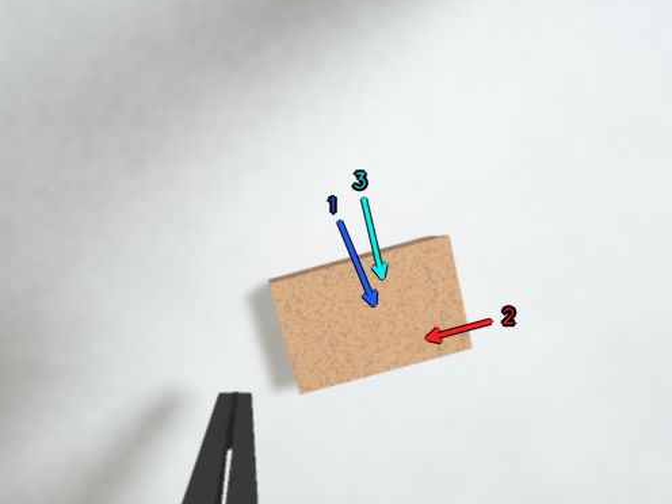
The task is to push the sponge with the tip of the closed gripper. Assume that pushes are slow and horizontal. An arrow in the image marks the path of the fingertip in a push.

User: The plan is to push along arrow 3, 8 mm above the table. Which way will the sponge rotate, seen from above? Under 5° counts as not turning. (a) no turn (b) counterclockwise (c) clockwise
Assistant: c
